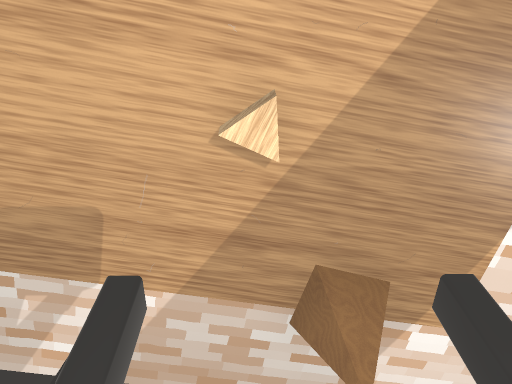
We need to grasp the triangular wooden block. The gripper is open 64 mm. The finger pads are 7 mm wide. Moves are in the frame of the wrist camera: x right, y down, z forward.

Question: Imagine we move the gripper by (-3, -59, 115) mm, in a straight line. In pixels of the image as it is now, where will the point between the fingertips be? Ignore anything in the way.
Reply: (265, 120)

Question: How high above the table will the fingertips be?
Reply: -6 mm

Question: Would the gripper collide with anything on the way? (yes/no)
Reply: yes

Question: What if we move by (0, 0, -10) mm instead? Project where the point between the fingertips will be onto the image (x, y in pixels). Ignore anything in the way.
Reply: (296, 305)

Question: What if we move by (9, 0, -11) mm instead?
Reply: (342, 306)

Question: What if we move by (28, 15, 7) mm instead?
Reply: (405, 346)

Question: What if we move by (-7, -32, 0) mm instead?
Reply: (258, 148)

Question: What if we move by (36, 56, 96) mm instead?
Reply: (350, 360)

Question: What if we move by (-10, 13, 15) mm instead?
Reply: (246, 329)

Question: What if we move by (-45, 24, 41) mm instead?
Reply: (143, 334)
